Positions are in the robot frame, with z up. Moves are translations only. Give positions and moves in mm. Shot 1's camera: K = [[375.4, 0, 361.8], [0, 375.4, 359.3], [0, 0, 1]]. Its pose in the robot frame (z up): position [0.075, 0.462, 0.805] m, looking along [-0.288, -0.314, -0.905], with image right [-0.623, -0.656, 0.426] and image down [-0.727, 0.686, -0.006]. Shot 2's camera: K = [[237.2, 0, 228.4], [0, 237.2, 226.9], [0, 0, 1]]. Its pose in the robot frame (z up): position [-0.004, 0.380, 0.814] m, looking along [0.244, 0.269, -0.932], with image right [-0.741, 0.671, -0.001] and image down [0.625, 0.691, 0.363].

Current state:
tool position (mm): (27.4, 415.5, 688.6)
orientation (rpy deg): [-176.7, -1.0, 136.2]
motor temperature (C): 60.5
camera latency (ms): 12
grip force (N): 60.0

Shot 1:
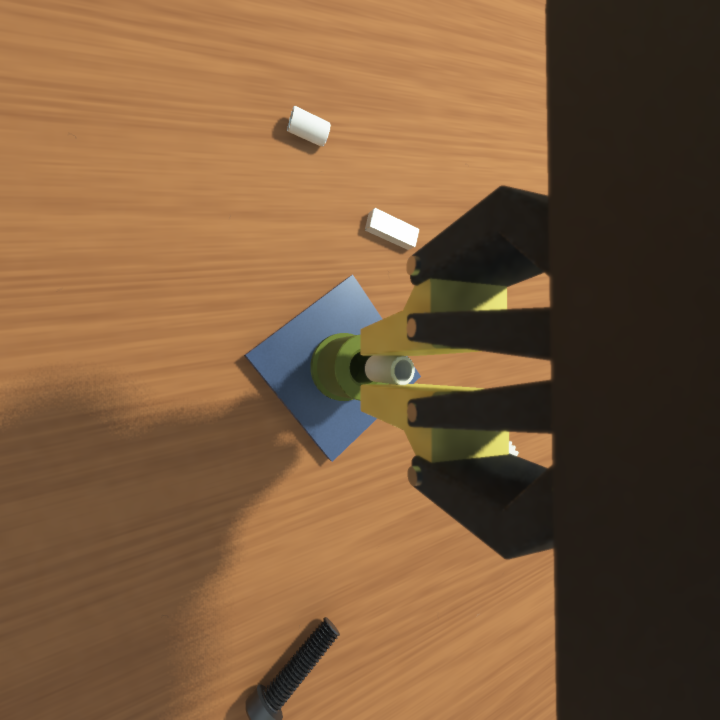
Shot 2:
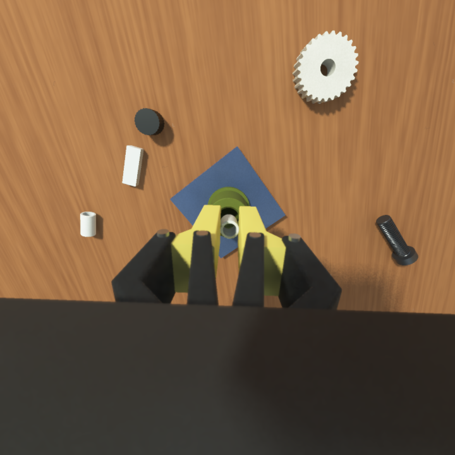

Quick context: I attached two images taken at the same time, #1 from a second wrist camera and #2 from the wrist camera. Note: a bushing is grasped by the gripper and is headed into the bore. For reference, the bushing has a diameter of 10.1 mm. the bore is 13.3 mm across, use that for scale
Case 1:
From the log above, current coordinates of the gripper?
(27.4, 415.5, 688.6)
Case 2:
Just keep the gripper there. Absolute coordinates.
(27.4, 415.5, 688.6)
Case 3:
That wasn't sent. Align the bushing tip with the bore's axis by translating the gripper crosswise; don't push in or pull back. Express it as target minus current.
(0.3, 0.0, 0.0)
